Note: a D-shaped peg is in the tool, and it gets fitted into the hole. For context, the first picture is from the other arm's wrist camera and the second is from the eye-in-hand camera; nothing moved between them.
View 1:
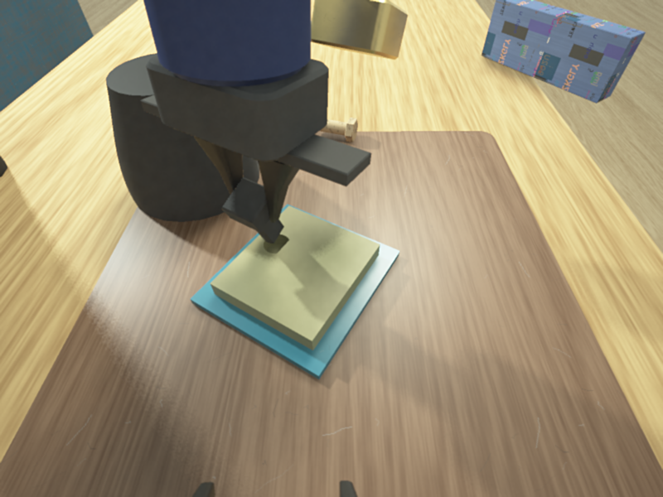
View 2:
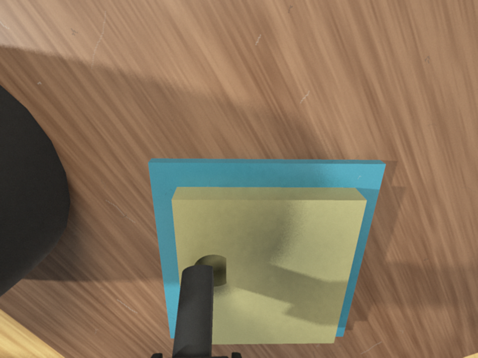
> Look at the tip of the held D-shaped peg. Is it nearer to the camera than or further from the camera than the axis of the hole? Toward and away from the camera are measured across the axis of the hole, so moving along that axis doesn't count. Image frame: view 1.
further
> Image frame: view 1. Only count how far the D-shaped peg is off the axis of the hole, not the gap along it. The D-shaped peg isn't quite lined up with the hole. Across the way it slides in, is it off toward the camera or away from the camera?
away
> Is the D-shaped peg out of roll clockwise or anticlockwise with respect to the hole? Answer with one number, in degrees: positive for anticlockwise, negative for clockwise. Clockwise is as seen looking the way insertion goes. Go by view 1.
0.0
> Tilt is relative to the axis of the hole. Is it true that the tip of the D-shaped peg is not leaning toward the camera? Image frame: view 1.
Yes
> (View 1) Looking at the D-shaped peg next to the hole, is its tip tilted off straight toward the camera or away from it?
Its tip is tilted off away from the camera.
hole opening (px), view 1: [276, 243]
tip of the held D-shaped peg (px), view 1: [273, 232]
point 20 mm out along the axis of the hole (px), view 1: [272, 219]
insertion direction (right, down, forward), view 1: [0.01, 0.67, 0.74]
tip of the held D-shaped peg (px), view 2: [201, 274]
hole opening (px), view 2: [213, 271]
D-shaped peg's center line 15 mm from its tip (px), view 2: [199, 318]
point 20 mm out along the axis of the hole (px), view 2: [209, 316]
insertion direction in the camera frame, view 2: [-0.02, -0.41, 0.91]
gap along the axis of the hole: 5 mm
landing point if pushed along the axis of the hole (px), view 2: [203, 264]
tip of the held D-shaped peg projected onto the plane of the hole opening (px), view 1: [274, 237]
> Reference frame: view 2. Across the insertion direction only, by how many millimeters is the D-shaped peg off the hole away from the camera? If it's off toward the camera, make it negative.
-3 mm
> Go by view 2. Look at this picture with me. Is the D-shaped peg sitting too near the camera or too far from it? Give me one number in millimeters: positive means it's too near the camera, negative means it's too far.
+3 mm
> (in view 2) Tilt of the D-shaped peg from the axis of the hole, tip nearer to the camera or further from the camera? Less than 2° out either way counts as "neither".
nearer
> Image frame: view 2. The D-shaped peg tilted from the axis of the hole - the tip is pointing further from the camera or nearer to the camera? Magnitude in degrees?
nearer, 21.2°
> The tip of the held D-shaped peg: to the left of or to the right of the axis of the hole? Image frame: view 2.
left
